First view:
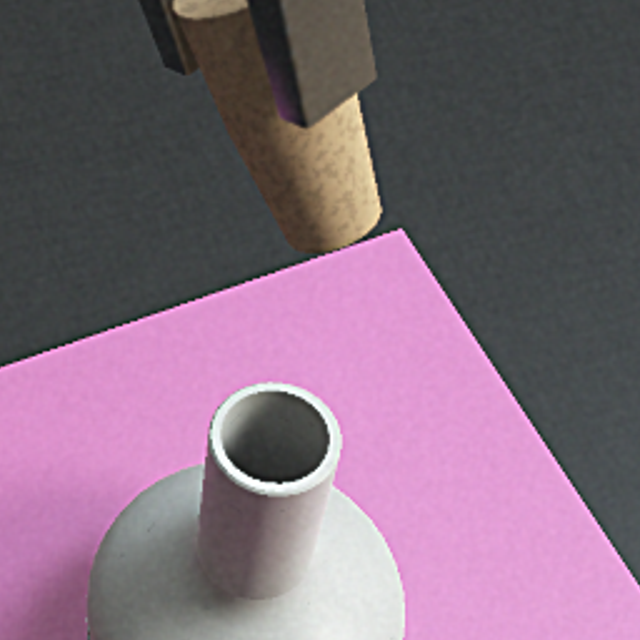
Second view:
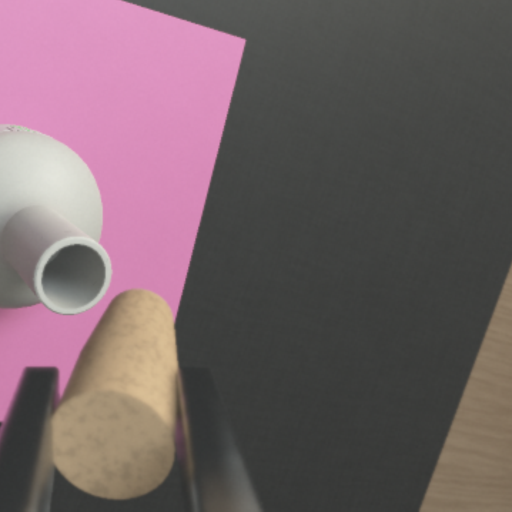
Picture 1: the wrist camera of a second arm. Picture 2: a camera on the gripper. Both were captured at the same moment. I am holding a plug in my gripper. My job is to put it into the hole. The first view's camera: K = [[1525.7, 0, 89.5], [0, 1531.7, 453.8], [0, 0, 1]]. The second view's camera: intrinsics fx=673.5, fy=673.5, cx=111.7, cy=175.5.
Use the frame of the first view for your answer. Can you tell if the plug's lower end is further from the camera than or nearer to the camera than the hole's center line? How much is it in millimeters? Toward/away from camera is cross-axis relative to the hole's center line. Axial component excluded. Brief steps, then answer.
The first view: leading end at (333, 223), hole at (274, 436)
The second view: leading end at (139, 319), hole at (74, 276)
Let g be the gap along the axis, d the offset away from the first view's camera, and s the offset to the right in the first view
s ≈ 2.0 mm
In the first view it looks 23.3 mm out along the axis: 0.53 g + 0.85 d - 0.01 s = 23.3
In the second view it looks 11.6 mm out along the axis: 0.44 g - 0.9 d + 0.03 s = 11.6
Solving: g = 36.2 mm, d = 4.9 mm
Answer: 4.9 mm further
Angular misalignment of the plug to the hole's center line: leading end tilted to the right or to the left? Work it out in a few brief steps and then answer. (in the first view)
Leading end at (333, 223)
10 mm back along its center line: (304, 144)
If it were straight, that would be at (346, 160)
The difference has a component of 44.5 px to the left
At about 9.88 px/mm, that's 44.5 / 9.88 = 4.5 mm
Its back end leans asin(4.5 / 10) = 27° that way, so its leading end points to the right
Answer: Right
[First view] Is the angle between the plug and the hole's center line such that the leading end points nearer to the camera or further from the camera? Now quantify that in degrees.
16 degrees nearer
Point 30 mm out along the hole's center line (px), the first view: (301, 291)
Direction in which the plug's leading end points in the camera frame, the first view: [0.39, 0.73, 0.56]
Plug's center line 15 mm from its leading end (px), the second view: (126, 375)
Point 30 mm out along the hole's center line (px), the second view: (133, 334)
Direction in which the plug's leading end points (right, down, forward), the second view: [0.15, -0.28, 0.95]
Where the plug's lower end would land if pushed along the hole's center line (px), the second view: (66, 253)
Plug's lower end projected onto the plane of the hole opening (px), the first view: (297, 406)
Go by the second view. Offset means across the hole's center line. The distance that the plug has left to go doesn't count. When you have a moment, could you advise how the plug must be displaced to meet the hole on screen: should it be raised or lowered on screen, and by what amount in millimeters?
Lowered, 5.1 mm
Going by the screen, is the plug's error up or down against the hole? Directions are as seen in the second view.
The error is up on the screen.
